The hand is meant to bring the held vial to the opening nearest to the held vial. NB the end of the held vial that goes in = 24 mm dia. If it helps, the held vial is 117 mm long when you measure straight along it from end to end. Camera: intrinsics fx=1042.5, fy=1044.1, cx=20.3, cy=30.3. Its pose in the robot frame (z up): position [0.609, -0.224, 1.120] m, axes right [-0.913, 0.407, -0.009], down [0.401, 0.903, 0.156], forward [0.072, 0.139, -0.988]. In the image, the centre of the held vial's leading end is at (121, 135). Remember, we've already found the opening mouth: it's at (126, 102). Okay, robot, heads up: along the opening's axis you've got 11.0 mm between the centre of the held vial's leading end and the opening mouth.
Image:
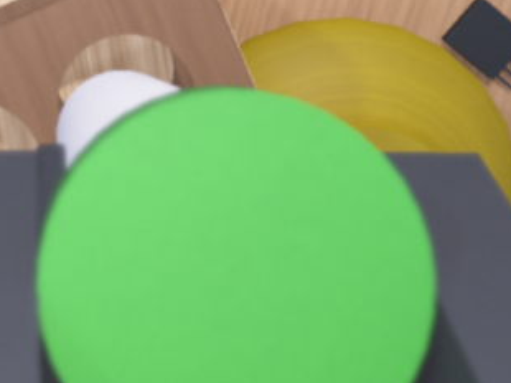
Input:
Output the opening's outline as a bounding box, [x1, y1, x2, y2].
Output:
[58, 34, 195, 168]
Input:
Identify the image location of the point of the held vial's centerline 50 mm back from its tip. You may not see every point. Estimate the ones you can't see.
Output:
(147, 169)
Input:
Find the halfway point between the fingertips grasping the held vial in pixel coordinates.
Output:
(192, 216)
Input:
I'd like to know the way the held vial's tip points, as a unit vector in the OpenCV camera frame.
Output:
[0.03, 0.01, 1.00]
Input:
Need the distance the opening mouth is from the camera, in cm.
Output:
20.4 cm
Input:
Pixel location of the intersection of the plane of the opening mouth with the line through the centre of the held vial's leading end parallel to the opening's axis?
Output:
(116, 120)
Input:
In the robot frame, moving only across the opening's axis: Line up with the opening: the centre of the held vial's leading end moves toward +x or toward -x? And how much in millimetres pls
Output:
-x, 3 mm
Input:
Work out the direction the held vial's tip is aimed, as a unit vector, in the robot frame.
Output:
[0.05, 0.15, -0.99]
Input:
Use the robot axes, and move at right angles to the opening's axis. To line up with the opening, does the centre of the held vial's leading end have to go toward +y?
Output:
No
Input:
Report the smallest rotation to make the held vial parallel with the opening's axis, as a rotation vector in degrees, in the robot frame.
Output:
[-9, 3, 0]
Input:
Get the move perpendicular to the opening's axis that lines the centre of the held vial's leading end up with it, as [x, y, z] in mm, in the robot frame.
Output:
[-3.3, -2.6, 0.0]
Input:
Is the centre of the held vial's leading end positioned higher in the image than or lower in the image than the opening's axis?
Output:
Lower
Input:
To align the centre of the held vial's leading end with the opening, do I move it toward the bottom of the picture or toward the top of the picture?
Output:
Up
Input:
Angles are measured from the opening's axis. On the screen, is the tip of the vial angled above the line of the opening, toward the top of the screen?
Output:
No
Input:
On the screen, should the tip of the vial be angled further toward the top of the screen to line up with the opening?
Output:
Yes
